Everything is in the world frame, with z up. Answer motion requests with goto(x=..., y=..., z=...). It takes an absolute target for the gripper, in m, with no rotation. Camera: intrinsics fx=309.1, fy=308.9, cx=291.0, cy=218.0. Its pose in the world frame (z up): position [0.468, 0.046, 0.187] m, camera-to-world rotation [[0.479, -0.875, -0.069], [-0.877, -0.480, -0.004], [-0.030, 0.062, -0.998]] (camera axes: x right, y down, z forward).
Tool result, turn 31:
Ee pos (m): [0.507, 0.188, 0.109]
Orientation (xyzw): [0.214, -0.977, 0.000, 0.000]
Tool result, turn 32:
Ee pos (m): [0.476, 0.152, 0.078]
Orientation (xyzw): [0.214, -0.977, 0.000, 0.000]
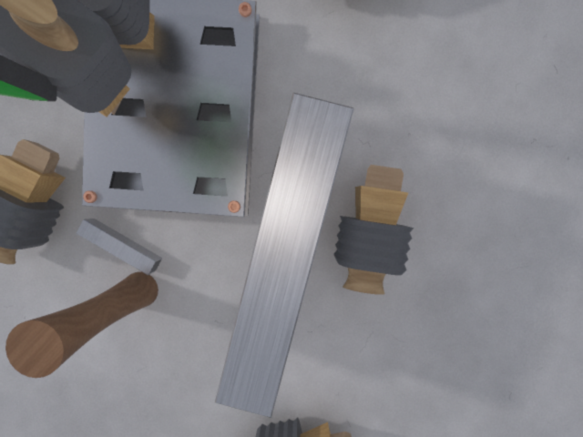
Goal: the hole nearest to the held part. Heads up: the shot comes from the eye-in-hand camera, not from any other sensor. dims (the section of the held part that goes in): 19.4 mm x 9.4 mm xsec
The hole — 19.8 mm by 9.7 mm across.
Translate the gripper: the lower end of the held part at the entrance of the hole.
goto(x=0.478, y=0.147, z=0.065)

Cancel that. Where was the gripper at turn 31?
[0.507, 0.188, 0.109]

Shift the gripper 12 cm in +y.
goto(x=0.476, y=0.272, z=0.078)
